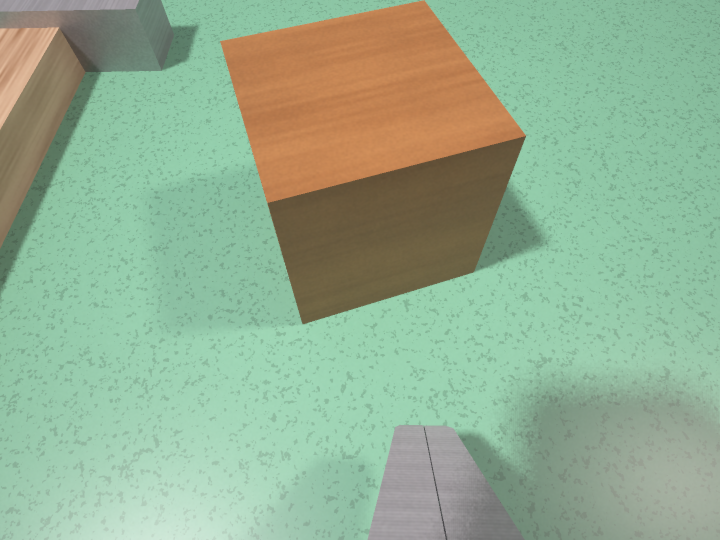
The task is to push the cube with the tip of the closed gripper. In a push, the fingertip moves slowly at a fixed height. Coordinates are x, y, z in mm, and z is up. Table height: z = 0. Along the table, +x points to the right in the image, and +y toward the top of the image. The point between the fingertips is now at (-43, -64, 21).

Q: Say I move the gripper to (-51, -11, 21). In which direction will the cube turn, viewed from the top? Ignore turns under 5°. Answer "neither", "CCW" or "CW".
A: neither

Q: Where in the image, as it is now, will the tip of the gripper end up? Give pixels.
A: (373, 211)
